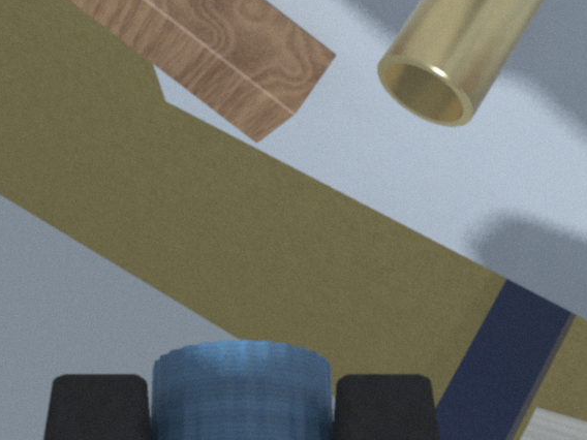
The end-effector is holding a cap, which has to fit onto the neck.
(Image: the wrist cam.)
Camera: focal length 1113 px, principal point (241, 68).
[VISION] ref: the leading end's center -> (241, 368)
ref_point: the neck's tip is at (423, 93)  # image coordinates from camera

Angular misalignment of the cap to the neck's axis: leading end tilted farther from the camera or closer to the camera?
Farther

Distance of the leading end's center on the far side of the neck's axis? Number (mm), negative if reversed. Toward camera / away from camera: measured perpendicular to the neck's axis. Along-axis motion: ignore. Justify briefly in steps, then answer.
Leading end at (241, 368), neck at (423, 93)
Gap along the axis ≈ 33.3 mm
Pushed straight on, it lands at (424, 85)
Its miss has a component of 7.2 px closer to the camera
Scale that way ≈ 4.65 px/mm
Offset = 7.2 / 4.65 = 1.5 mm
So: -1.5

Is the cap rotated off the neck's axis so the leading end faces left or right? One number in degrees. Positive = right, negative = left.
-32
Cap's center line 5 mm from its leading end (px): (241, 426)
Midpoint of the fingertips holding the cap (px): (241, 428)
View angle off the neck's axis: 62°
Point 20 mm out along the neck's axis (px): (320, 253)
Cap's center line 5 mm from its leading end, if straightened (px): (210, 417)
